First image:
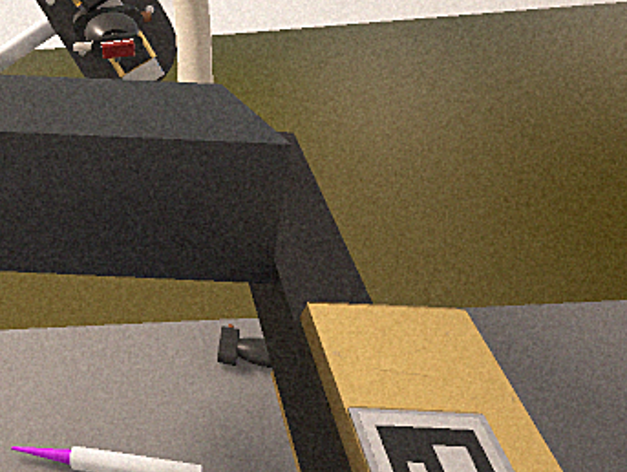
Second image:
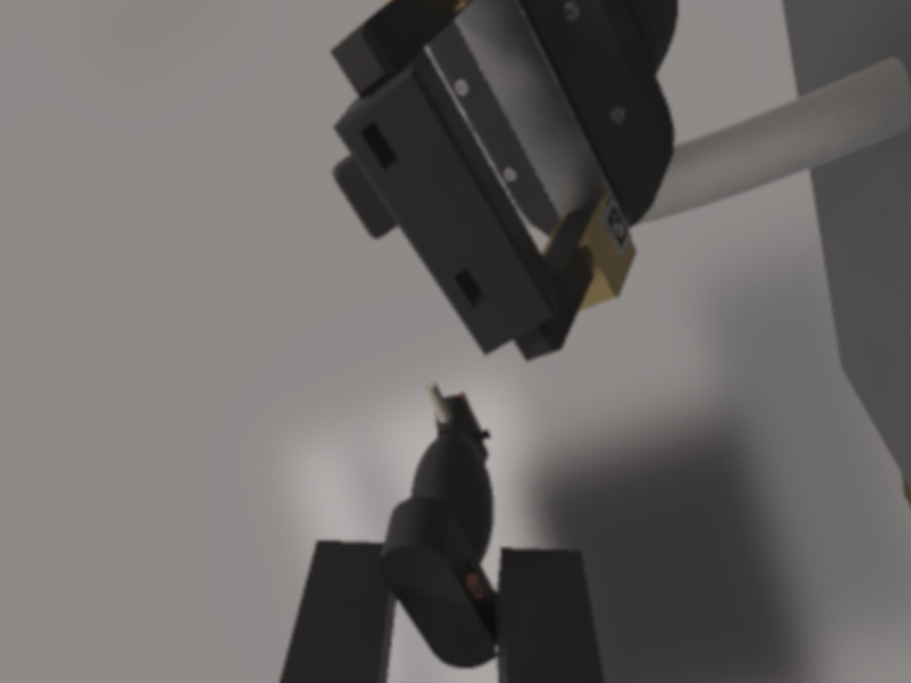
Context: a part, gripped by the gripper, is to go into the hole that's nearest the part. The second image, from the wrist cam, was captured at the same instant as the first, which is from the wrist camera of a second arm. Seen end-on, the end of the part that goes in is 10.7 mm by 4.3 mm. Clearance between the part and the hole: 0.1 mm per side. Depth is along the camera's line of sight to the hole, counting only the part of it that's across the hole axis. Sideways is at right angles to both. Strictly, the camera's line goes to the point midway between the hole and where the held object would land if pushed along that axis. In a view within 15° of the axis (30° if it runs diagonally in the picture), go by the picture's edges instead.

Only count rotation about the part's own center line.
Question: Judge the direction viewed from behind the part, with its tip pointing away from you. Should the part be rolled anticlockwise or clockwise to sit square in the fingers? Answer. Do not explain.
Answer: Clockwise
